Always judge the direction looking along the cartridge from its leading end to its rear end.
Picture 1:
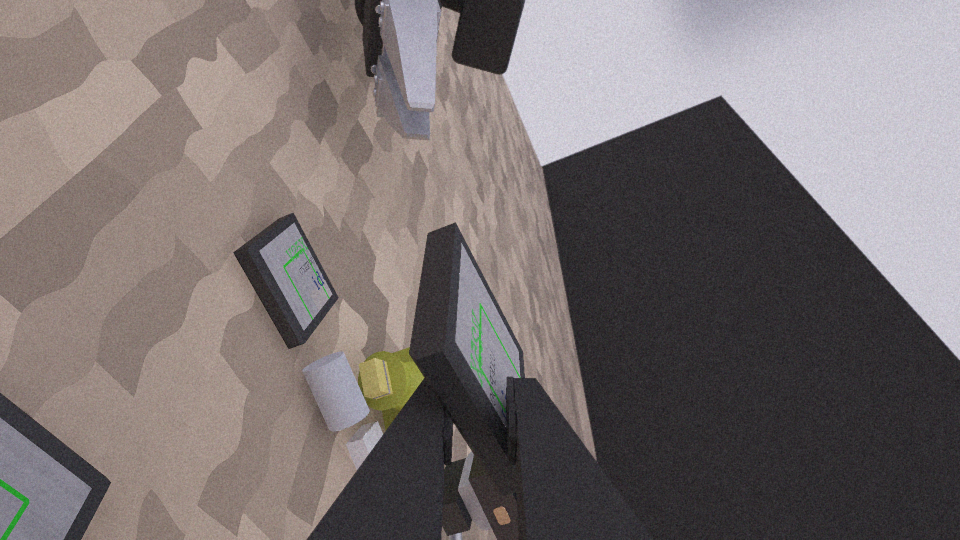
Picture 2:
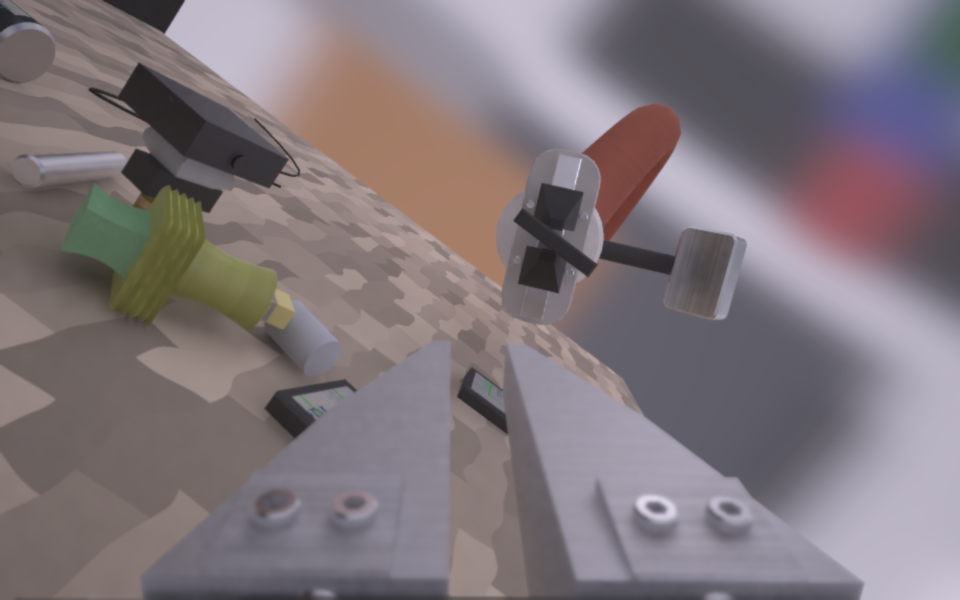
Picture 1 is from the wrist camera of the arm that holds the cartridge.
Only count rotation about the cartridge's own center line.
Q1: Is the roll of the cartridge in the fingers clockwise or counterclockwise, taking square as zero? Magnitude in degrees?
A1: 24 deg clockwise
